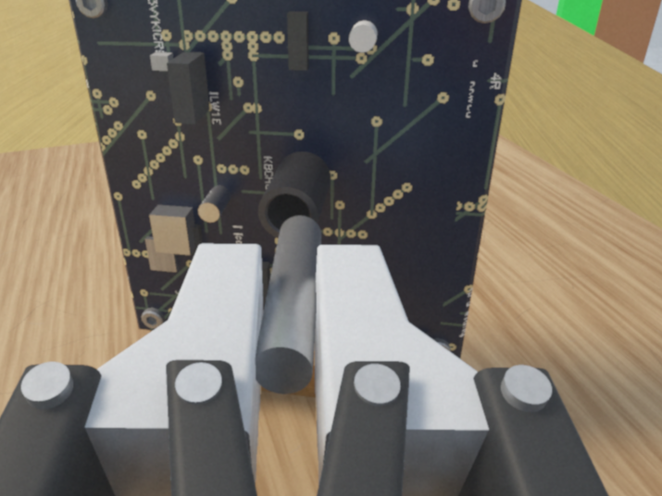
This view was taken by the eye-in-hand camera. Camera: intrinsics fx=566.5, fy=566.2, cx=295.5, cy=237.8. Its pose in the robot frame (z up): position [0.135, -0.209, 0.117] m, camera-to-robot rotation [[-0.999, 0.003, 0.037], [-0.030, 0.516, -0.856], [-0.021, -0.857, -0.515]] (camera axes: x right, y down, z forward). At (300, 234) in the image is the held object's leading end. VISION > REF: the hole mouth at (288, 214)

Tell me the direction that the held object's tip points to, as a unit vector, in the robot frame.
[-0.04, -1.00, -0.06]

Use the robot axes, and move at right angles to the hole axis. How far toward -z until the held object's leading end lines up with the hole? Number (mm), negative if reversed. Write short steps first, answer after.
Move to the right ≈ -3.2 mm, along [-0.93, 0.15, -0.34]
Move away from the viewer ≈ -0.8 mm, along [0.33, -0.05, -0.94]
z: -3.2 × -0.34 + -0.8 × -0.94 = 1.8 mm
So: -1.8

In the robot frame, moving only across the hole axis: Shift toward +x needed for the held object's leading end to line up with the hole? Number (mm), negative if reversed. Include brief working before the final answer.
Move to the right ≈ -3.2 mm, along [-0.93, 0.15, -0.34]
Move away from the viewer ≈ -0.8 mm, along [0.33, -0.05, -0.94]
x: -3.2 × -0.93 + -0.8 × 0.33 = 2.7 mm
So: 2.7

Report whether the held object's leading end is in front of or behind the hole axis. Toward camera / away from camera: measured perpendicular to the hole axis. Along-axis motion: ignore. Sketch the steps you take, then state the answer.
Tip at (300, 234), hole at (288, 214)
Gap along the axis ≈ 3.2 mm
Pushed straight in, it lands at (303, 225)
Its miss has a component of 4.0 px away from the viewer
Scale that way ≈ 4.88 px/mm
Offset = 4.0 / 4.88 = 0.8 mm
So: behind

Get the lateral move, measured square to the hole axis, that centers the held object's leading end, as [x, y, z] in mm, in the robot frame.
[2.7, -0.4, 1.9]

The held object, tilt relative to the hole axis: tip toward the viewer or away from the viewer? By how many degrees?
6° away

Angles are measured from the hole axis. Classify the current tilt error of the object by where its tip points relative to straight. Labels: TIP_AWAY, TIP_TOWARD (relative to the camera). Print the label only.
TIP_AWAY
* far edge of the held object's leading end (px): (293, 251)
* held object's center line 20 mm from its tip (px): (291, 300)
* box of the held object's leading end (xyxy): [280, 215, 321, 252]
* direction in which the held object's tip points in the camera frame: [0.07, -0.46, 0.88]
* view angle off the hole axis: 31°
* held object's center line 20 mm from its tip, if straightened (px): (274, 305)
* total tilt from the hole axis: 8°
